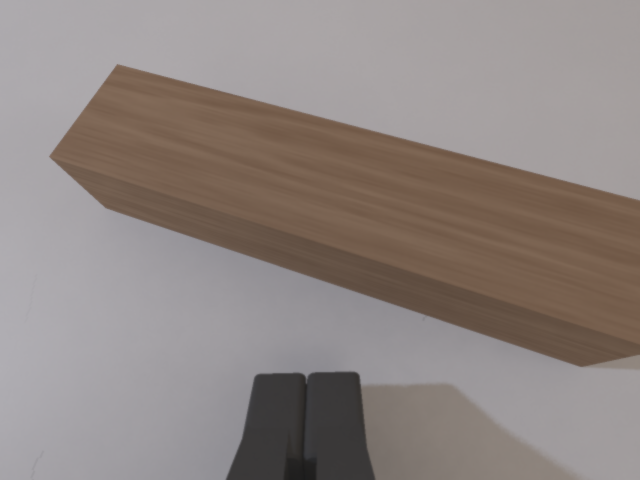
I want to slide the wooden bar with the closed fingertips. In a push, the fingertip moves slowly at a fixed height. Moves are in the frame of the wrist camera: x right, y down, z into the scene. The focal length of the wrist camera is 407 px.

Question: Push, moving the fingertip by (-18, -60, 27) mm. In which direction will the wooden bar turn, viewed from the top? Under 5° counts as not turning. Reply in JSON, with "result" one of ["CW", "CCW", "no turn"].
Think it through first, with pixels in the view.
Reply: The push goes from (309, 403) to (247, 153).
In the view, it goes mostly up.
The center of mass is at (337, 207). Projected to the push's height, it's at (337, 215).
The push's line passes left of the center of mass.
Pushing up, left of the center of mass, turns it clockwise.
Answer: {"result": "CW"}
